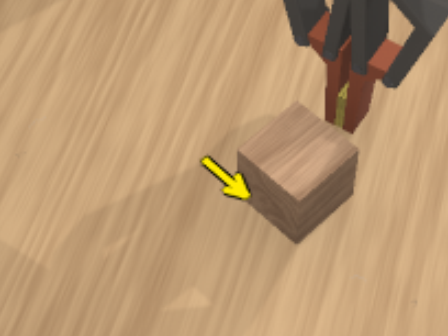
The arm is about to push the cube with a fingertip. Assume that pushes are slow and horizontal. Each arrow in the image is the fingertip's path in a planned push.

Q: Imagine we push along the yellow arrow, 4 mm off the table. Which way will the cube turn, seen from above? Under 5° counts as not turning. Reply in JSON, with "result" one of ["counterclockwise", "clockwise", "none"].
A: {"result": "counterclockwise"}
